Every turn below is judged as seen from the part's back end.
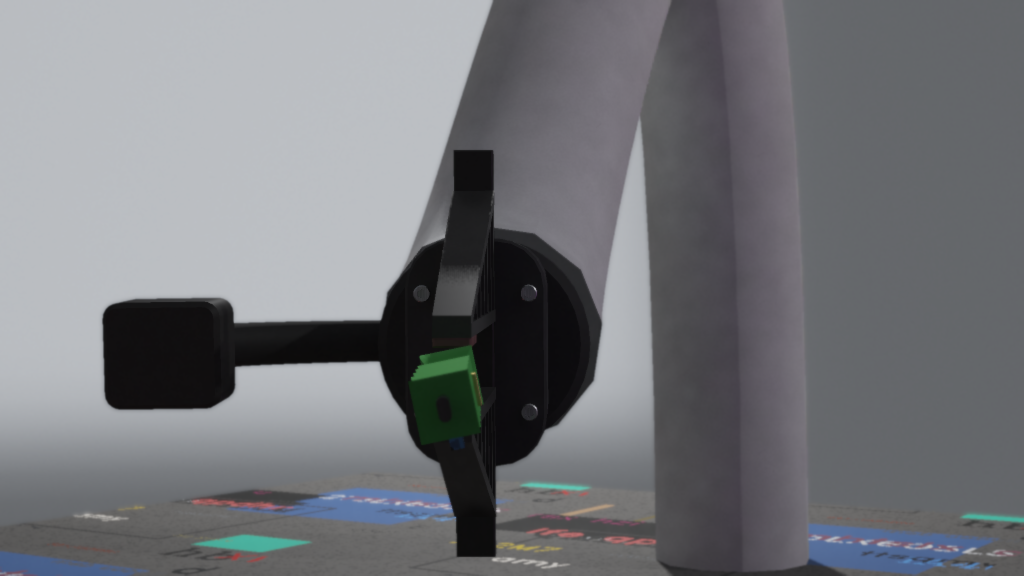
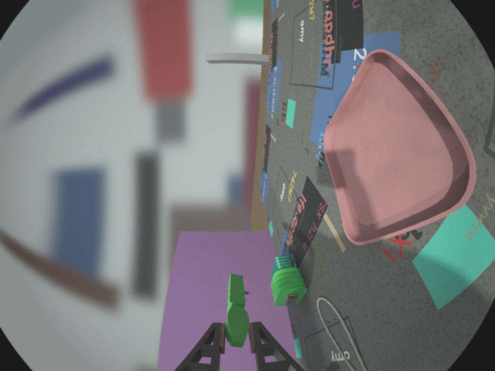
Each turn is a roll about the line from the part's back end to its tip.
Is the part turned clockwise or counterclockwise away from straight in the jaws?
clockwise
